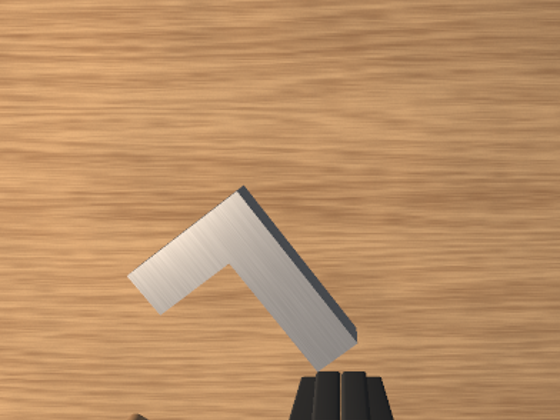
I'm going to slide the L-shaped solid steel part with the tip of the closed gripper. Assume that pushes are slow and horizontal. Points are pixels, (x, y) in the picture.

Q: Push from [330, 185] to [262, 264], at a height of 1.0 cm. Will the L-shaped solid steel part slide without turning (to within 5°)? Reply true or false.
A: true
